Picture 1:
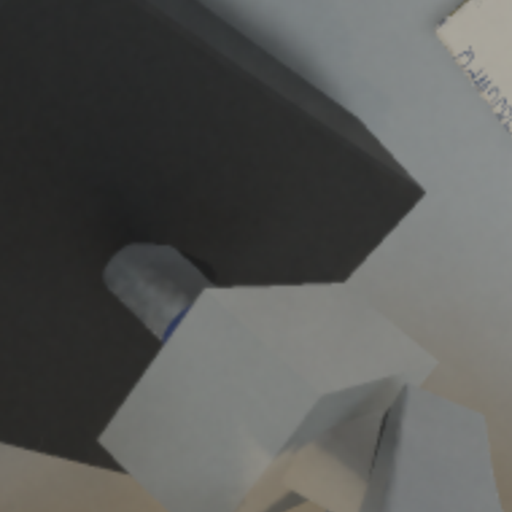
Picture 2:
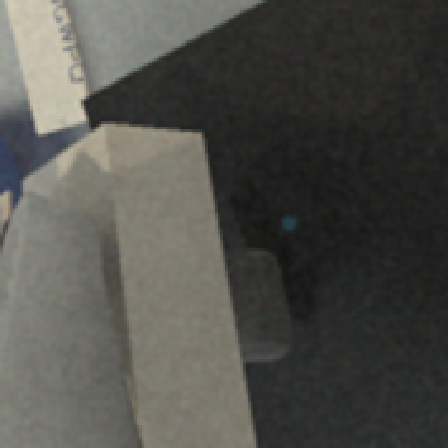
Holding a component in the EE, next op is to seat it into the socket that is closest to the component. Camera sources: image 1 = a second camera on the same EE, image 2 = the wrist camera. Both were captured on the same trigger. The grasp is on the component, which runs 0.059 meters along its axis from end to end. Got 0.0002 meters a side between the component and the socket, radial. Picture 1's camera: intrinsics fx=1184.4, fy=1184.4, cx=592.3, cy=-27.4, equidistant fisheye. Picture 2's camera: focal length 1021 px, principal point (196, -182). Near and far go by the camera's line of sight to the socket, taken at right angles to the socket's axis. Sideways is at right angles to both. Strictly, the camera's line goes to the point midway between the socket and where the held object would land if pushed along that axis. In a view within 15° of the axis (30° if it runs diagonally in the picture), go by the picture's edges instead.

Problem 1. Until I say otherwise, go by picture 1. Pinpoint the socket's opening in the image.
(174, 273)
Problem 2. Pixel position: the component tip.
(138, 263)
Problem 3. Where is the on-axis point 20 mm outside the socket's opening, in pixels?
(245, 380)
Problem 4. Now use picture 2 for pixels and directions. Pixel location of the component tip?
(271, 303)
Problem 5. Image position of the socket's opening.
(259, 233)
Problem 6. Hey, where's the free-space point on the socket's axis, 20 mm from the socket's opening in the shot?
(172, 281)
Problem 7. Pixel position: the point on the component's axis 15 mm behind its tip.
(190, 305)
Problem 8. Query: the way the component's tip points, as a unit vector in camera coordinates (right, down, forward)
[0.79, 0.25, 0.56]
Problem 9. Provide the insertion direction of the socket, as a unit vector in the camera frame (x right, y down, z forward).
[0.64, -0.01, 0.77]
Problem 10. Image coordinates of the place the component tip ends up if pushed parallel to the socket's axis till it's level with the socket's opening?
(282, 296)
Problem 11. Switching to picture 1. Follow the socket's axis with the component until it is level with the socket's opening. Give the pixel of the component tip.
(130, 249)
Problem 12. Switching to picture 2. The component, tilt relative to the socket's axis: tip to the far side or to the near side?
near side
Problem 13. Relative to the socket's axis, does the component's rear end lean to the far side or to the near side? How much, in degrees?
2° to the far side
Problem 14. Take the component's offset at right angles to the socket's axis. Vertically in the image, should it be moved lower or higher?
Higher
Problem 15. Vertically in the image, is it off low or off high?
Low
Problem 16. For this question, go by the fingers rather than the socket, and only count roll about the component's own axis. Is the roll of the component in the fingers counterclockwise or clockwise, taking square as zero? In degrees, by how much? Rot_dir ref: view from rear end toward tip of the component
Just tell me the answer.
23° clockwise
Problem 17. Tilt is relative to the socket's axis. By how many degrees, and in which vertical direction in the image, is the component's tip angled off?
21° down
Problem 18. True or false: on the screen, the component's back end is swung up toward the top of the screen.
True
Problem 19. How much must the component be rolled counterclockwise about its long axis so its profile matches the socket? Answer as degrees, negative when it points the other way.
-4
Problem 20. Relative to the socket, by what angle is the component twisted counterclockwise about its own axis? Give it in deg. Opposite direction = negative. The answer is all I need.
4
